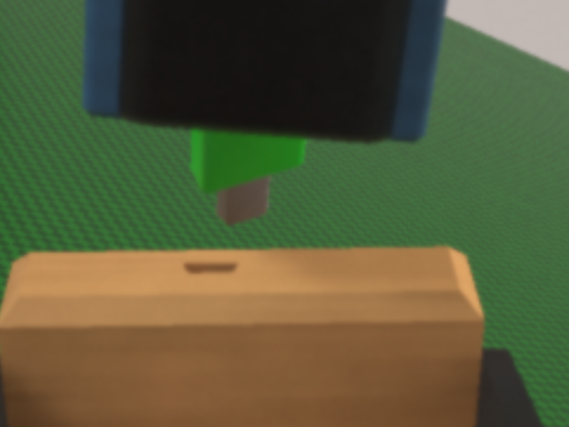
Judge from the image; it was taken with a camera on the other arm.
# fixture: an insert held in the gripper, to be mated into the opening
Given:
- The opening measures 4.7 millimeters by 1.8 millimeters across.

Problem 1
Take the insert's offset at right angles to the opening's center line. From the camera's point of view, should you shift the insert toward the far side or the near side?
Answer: The near side
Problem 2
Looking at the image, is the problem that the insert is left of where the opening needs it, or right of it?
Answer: It's right of it.
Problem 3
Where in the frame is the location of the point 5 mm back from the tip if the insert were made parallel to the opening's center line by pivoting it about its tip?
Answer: (242, 157)
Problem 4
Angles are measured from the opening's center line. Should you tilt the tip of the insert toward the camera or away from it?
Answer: toward
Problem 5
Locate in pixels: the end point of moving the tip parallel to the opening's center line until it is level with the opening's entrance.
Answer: (244, 257)
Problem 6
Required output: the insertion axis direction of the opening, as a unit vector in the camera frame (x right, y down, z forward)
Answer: [0.01, 0.83, 0.56]
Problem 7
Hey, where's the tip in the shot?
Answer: (243, 213)
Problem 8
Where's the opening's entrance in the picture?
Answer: (210, 267)
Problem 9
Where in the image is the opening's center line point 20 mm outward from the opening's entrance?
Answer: (204, 35)
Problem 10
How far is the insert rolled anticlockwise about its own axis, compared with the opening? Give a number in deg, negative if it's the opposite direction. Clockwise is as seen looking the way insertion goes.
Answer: 22
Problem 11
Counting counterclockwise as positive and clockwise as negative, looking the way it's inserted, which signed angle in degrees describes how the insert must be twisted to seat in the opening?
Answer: -22°
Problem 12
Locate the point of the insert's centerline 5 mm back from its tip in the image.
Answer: (246, 178)
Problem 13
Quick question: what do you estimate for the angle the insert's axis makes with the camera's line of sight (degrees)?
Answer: 35
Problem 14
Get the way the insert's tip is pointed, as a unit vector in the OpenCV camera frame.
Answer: [-0.05, 0.44, 0.90]
